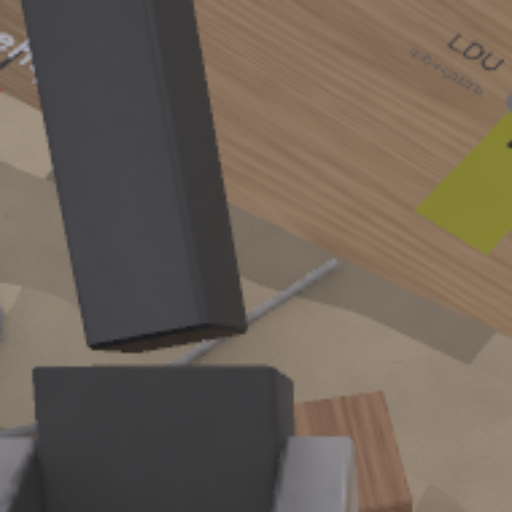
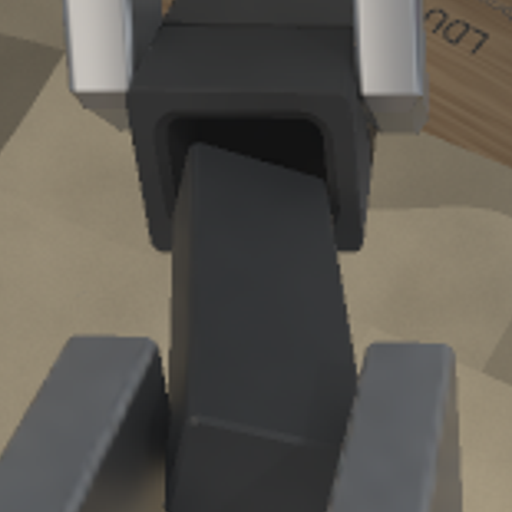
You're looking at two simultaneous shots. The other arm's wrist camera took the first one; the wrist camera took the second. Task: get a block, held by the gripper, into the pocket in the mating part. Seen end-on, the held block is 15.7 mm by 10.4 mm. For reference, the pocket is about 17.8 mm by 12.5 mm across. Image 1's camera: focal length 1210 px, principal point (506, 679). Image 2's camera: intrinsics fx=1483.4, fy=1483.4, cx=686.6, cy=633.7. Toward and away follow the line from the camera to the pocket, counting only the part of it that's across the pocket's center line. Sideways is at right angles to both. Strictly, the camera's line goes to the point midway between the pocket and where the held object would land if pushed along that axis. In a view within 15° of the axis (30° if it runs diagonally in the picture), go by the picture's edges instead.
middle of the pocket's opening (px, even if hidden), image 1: (171, 372)
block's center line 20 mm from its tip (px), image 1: (136, 155)
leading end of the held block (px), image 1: (169, 341)
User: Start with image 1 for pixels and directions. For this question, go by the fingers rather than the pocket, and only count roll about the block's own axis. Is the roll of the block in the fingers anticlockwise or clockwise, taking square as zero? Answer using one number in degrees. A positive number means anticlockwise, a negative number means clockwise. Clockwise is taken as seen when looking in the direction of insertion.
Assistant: -20
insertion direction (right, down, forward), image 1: [0.01, 0.98, 0.17]
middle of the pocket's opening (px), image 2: (248, 174)
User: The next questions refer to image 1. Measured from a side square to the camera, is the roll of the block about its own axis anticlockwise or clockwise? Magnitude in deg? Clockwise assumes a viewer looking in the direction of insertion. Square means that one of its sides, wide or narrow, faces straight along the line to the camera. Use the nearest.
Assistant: clockwise, 30°
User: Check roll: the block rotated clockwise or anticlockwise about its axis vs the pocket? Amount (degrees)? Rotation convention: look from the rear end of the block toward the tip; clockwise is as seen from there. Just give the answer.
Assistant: clockwise, 20°
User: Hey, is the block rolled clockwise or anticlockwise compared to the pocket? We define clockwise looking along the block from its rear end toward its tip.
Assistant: clockwise
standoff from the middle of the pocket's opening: 3.5 mm
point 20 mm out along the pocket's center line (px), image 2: (228, 245)
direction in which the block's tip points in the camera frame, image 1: [0.13, 0.97, 0.18]
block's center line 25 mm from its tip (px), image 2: (256, 294)
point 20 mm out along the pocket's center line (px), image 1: (161, 184)
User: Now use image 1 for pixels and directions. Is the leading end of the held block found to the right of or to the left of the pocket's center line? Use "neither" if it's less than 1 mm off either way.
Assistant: neither
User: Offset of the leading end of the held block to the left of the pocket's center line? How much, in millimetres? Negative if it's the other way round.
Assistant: 0.0
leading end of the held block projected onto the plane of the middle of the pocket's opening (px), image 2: (253, 189)
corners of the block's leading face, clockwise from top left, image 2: (194, 143), (323, 182), (303, 254), (176, 219)
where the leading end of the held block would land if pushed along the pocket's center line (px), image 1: (171, 373)
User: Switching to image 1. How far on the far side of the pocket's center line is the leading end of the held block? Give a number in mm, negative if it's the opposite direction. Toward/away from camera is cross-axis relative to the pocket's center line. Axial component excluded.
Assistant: 1.8
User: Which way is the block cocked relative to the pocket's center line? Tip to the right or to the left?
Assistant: right
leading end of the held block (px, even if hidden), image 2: (250, 200)
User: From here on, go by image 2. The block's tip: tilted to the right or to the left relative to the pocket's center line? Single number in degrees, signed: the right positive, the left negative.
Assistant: -7
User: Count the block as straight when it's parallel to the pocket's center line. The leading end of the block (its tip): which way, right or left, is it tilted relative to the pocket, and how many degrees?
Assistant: Left, 7°
